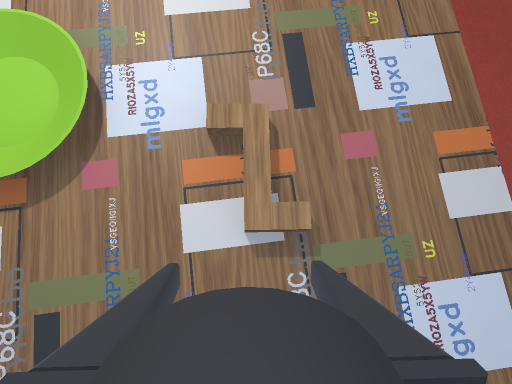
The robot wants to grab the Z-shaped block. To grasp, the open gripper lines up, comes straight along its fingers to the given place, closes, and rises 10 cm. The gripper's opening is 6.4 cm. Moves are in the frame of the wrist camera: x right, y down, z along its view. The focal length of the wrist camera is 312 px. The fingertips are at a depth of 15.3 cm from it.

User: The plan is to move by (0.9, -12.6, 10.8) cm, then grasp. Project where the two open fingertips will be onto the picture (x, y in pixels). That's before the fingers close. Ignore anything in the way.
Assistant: (222, 88) and (298, 88)

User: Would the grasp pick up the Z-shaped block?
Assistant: No.
